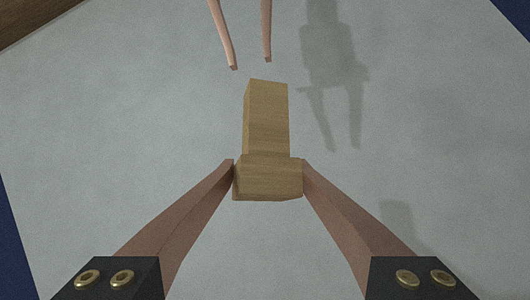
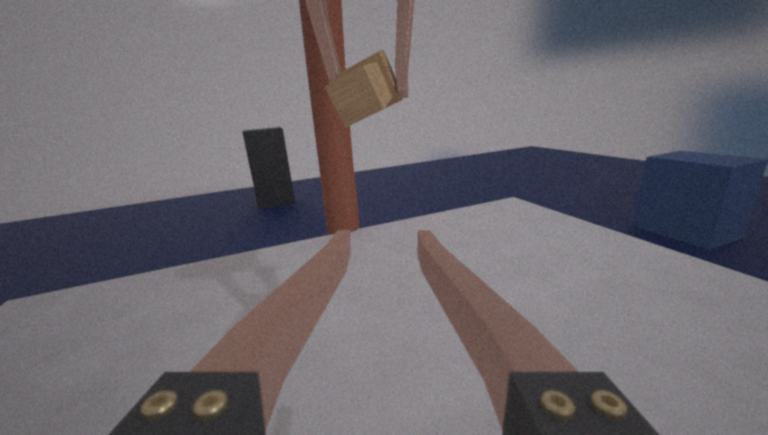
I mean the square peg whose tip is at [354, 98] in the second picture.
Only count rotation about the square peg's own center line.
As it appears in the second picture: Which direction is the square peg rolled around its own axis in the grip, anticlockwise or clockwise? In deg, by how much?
14° anticlockwise
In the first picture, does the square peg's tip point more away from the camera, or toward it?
away
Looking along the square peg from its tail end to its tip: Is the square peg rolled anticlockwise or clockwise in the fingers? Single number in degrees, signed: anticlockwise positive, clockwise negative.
-14
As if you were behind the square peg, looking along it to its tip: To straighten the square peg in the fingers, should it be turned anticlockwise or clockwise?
anticlockwise
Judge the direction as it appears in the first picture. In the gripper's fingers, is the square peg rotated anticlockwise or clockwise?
clockwise
